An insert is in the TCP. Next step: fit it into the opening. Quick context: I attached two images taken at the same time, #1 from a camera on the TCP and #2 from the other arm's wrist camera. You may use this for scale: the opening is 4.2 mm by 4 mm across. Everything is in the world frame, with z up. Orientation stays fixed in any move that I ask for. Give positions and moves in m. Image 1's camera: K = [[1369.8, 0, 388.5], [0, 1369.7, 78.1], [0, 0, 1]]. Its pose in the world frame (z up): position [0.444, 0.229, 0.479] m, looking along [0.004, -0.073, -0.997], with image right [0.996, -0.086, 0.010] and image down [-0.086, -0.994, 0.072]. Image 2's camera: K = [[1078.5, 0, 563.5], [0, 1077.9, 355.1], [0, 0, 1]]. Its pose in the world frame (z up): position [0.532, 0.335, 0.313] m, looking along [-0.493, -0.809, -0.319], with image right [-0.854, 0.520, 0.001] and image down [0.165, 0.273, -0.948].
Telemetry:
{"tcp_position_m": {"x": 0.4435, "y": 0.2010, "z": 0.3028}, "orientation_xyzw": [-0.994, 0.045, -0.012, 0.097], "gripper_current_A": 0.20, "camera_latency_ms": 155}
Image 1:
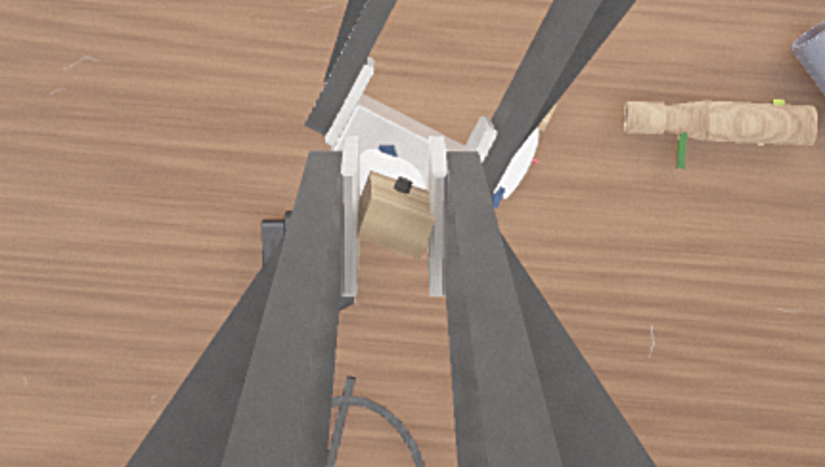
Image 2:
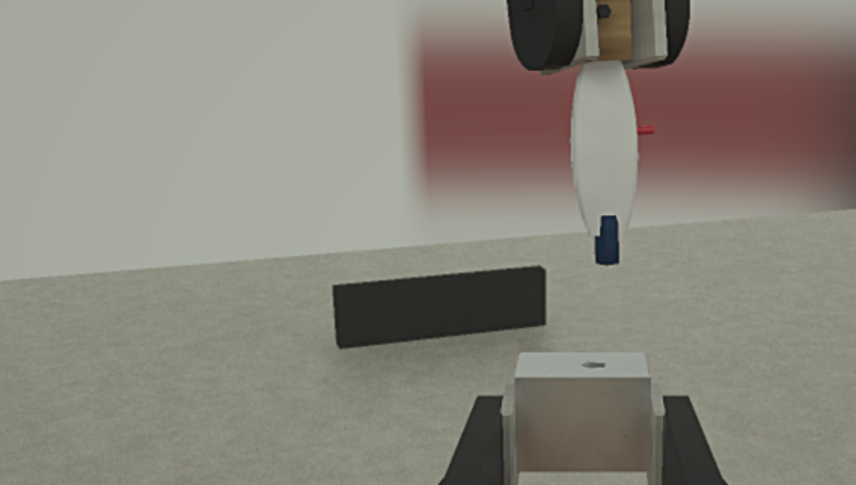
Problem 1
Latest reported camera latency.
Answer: 155 ms
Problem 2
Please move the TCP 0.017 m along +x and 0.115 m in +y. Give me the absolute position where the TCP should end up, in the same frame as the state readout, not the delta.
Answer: {"x": 0.4605, "y": 0.3160, "z": 0.3028}
